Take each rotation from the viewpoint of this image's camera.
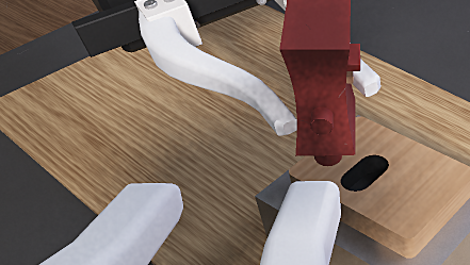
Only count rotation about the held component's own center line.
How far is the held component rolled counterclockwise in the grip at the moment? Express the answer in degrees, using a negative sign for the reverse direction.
-31

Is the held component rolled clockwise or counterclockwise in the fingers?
clockwise
